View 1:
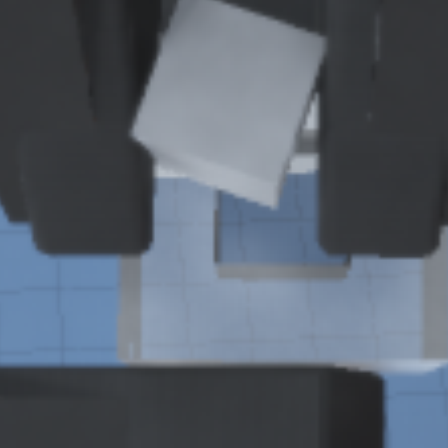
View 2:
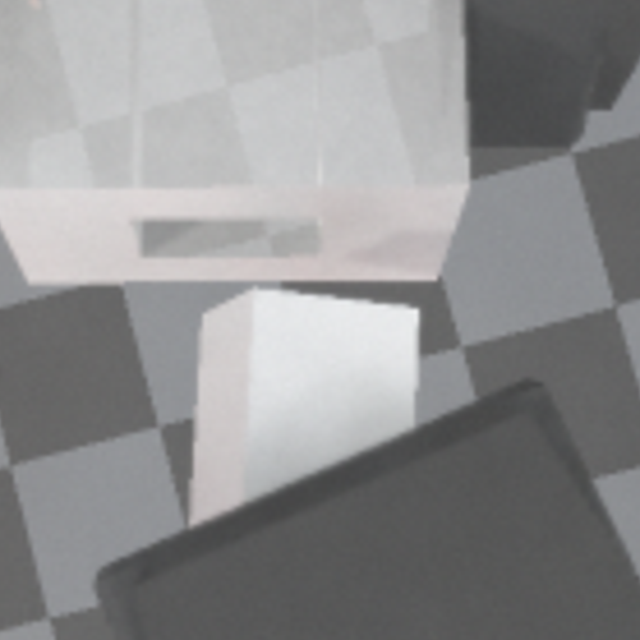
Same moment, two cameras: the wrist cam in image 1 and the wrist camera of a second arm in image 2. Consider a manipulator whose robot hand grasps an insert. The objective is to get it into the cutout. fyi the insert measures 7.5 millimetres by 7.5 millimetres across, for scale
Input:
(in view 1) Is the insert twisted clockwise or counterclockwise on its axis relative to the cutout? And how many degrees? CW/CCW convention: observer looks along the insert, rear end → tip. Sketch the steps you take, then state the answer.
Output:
Across its tip, its midline runs from (179, 110) to (295, 150)
Matched to the cutout, that would run from (176, 130) to (299, 130)
So it's rolled about 19° clockwise
So: Clockwise, 19°
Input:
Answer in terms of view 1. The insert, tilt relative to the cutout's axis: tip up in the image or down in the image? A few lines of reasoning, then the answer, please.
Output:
Tip at (237, 130)
20 mm back along its center line: (232, 99)
If it were straight, that would be at (232, 74)
The difference has a component of 25.3 px down in the image
At about 19.24 px/mm, that's 25.3 / 19.24 = 1.3 mm
Its rear end leans asin(1.3 / 20) = 4° that way, so its tip points up in the image
So: Up
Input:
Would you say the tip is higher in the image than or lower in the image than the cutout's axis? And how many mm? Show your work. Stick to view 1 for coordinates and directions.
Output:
Tip at (237, 130), cutout at (283, 195)
Gap along the axis ≈ 3.9 mm
Pushed straight in, it lands at (238, 139)
Its miss has a component of 56.6 px up in the image
Scale that way ≈ 15.88 px/mm
Offset = 56.6 / 15.88 = 3.6 mm
So: Higher, 3.6 mm
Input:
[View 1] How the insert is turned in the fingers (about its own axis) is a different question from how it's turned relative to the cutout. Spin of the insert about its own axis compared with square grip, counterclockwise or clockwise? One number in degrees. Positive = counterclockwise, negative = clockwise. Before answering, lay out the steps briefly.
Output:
Across its tip, its midline runs from (179, 110) to (295, 150)
Square in the fingers, that would run from (176, 130) to (299, 130)
So it's rolled about 19° clockwise
So: -19
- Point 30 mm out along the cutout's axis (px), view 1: (287, 124)
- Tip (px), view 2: (307, 311)
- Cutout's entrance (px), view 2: (228, 238)
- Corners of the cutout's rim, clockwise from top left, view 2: (130, 219), (322, 217), (319, 256), (141, 257)
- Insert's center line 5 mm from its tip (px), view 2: (302, 424)
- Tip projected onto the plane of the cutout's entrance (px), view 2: (306, 224)
